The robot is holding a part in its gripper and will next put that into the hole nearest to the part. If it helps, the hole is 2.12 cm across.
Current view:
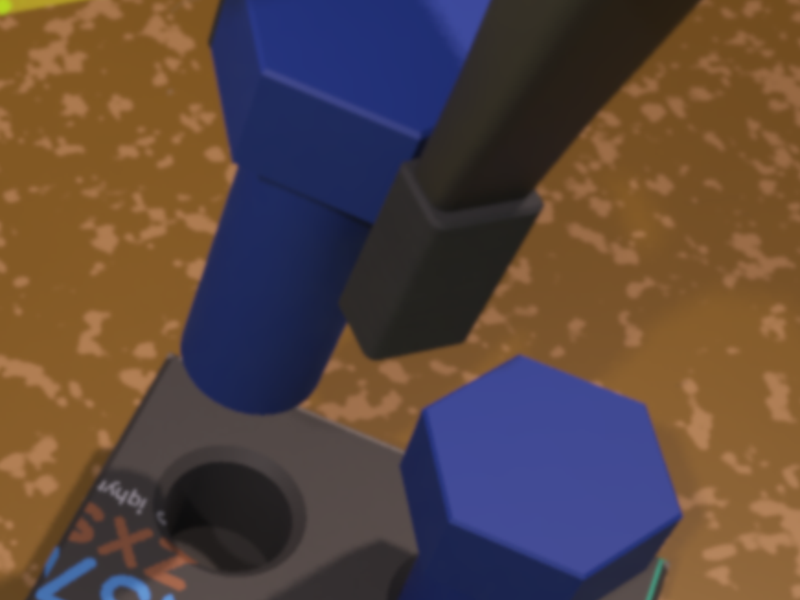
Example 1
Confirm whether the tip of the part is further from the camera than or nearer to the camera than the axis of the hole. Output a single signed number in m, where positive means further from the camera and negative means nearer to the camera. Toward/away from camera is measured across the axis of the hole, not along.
0.0020

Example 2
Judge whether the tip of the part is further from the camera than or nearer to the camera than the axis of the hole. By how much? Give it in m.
further, 0.0020 m

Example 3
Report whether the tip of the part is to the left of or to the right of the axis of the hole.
left

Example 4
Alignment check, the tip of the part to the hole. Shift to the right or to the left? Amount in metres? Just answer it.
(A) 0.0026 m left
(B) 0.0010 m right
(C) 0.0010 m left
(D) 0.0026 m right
D

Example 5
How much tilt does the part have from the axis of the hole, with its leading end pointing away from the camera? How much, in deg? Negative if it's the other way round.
1

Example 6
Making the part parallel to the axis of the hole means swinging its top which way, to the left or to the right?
left

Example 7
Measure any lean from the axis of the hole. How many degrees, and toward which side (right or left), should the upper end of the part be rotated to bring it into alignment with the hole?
5° to the left
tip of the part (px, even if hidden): (249, 360)
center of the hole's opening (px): (229, 509)
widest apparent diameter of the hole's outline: 131 px
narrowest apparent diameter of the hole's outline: 109 px
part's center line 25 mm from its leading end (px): (291, 254)
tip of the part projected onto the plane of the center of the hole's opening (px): (216, 495)
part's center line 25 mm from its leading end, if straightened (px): (276, 248)
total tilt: 5°
